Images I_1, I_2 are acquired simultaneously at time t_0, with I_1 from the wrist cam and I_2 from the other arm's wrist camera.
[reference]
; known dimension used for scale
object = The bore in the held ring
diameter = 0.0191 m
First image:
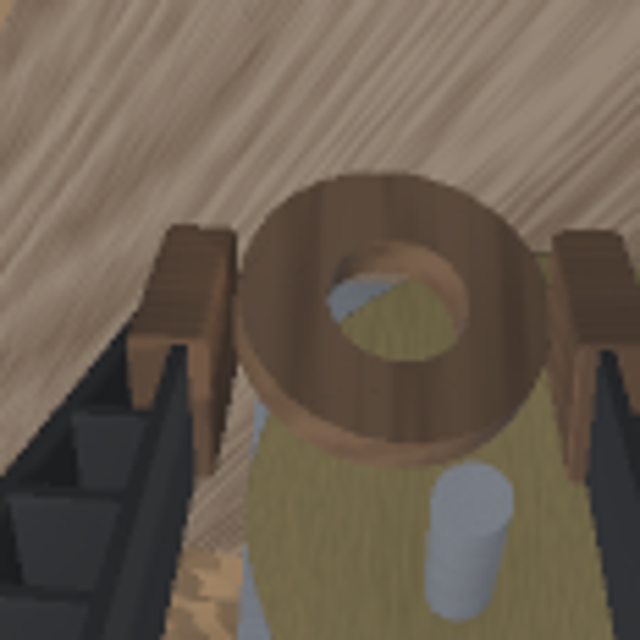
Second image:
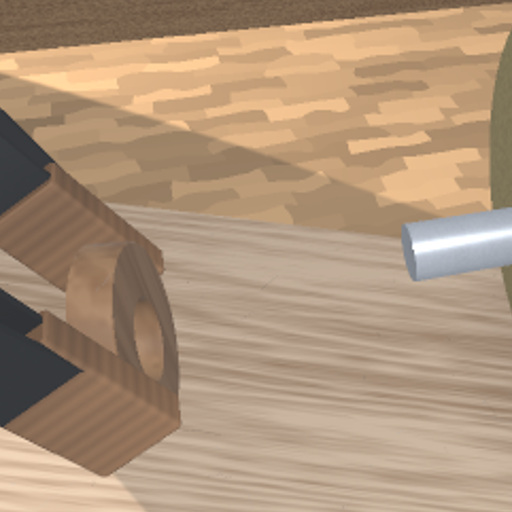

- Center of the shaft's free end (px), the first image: (472, 499)
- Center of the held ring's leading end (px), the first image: (387, 329)
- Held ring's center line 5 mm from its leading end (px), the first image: (394, 311)
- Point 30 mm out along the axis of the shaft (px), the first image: (483, 430)
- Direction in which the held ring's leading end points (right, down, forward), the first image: [-0.20, 0.67, 0.72]
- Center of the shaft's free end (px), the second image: (408, 253)
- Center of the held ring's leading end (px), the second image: (149, 340)
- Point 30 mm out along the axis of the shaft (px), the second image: (289, 273)
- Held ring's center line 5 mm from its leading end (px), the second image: (125, 342)
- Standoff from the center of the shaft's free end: 63.0 mm
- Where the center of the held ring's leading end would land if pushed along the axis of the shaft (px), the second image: (425, 289)
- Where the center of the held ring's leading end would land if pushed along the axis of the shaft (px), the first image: (386, 497)
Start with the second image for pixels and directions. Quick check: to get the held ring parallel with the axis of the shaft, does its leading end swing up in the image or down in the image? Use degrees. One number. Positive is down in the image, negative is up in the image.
-6
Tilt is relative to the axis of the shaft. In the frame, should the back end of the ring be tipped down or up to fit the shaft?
down
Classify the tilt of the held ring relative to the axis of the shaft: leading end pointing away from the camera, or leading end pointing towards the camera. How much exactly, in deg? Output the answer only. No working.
9° towards
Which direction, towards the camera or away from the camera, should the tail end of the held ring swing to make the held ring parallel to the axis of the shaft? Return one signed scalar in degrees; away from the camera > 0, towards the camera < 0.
-9
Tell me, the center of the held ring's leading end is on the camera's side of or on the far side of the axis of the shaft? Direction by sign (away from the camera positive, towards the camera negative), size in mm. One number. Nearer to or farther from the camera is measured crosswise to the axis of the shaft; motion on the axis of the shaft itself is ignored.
-12.1
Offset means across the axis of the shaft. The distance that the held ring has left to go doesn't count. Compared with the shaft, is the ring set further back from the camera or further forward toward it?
Further forward
